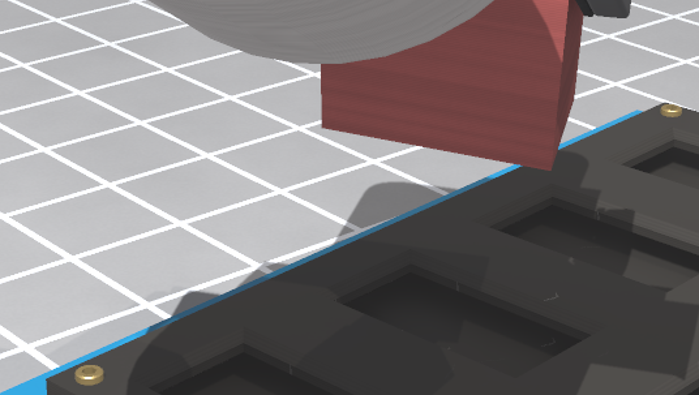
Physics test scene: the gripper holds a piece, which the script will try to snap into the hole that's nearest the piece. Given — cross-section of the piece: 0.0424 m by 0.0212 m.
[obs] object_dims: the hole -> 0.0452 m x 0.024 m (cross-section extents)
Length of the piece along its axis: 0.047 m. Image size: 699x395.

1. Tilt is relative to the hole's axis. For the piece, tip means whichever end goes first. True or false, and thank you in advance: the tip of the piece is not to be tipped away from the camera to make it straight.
True
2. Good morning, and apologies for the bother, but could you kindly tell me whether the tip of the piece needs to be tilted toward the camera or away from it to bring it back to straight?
Toward
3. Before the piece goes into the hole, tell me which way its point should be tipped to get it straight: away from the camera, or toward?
Toward
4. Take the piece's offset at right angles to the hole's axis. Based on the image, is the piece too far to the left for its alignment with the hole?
Yes
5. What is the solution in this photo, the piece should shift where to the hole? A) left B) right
B
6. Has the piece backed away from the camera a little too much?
Yes
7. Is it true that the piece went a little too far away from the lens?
Yes
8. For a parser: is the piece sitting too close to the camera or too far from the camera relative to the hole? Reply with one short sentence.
It is too far from the camera.
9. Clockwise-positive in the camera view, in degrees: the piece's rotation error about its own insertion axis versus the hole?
-27°
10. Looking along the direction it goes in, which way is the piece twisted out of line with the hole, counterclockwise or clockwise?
It's twisted 27° counterclockwise out of line.
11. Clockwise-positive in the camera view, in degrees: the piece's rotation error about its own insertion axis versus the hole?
-27°
